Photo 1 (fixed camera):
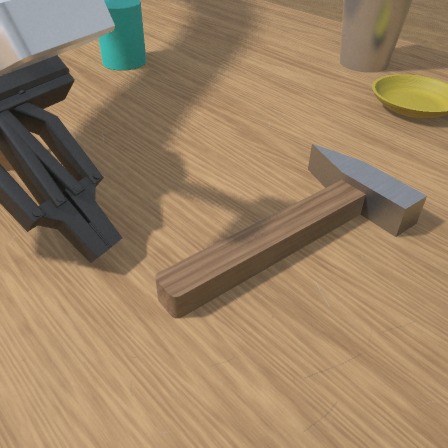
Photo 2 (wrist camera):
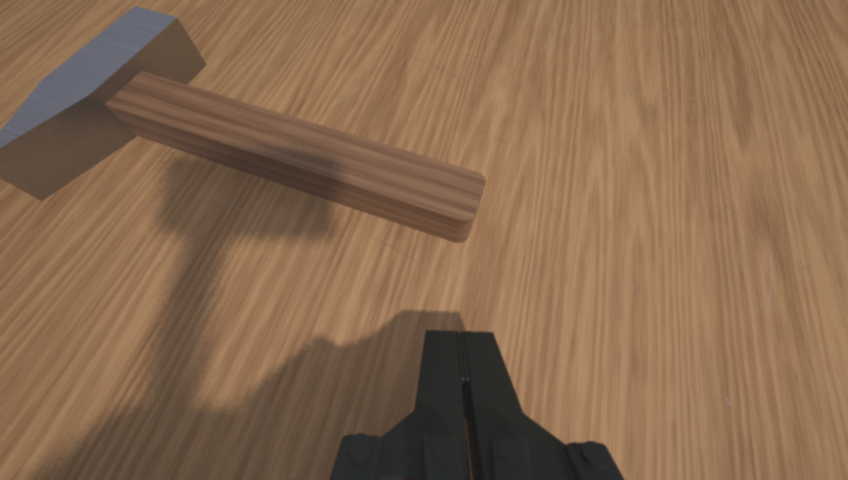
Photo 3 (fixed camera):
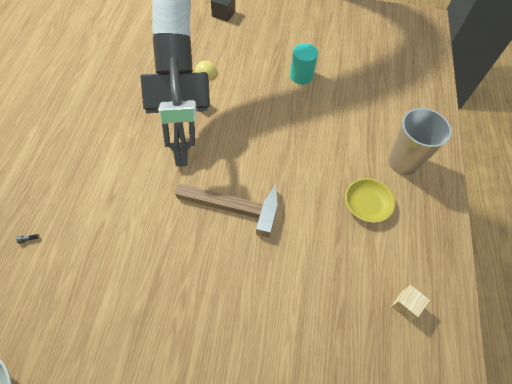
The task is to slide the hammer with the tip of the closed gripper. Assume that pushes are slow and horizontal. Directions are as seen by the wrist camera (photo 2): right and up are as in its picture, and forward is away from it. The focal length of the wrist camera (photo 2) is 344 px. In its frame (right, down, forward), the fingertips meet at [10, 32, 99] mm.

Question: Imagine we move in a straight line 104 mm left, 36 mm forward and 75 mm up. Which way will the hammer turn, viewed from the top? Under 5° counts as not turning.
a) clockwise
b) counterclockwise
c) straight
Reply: b

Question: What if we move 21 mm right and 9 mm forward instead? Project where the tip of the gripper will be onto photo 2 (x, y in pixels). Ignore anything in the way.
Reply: [521, 340]

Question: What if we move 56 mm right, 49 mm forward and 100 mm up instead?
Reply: [576, 81]

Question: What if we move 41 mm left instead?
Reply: [317, 349]
